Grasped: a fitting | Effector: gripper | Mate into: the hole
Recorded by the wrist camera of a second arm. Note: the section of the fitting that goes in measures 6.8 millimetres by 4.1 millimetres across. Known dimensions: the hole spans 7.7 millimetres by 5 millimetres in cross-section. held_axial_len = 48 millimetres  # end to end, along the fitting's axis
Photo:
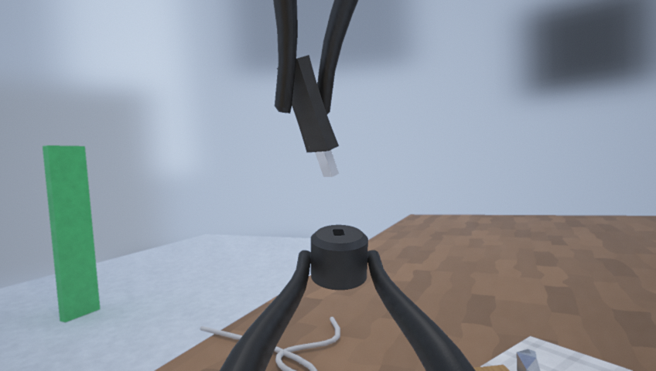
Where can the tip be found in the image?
(331, 175)
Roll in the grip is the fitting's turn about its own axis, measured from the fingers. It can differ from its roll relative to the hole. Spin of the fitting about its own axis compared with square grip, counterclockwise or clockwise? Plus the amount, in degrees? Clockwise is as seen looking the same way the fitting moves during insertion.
Hard to tell from this view: probably between 28° clockwise and 1° counterclockwise. I'd look again from closer, or from another side.
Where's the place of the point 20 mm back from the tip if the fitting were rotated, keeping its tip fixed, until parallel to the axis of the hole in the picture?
(331, 127)
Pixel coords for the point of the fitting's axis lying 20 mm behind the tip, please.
(315, 130)
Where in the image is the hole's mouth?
(338, 232)
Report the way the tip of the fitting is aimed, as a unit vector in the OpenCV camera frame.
[0.32, 0.91, 0.26]
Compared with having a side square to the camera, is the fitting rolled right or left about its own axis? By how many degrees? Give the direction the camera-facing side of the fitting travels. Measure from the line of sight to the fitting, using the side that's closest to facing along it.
Hard to tell from this view: probably between 17° right and 47° right. A closer look or another angle would help.
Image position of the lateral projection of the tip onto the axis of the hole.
(339, 171)
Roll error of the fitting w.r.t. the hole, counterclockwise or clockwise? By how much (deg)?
Can't tell exactly from this view: somewhere between 28° counterclockwise and 58° counterclockwise. I'd look again from closer, or from another side.
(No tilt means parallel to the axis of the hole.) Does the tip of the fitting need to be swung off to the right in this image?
No.
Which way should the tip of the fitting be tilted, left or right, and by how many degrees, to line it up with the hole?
Left, 19 degrees
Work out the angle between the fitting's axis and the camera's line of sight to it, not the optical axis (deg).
76
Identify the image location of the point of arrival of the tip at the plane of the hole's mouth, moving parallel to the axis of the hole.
(330, 238)
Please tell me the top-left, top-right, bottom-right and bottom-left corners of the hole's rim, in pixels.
(332, 229), (343, 228), (345, 235), (333, 235)
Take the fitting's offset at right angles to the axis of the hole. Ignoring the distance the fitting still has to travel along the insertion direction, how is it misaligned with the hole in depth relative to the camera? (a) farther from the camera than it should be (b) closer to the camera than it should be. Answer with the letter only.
b
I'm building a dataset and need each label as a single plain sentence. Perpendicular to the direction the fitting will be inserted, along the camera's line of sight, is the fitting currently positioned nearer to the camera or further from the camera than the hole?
It is positioned nearer to the camera.
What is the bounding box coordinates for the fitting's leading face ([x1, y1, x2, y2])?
[323, 173, 339, 177]
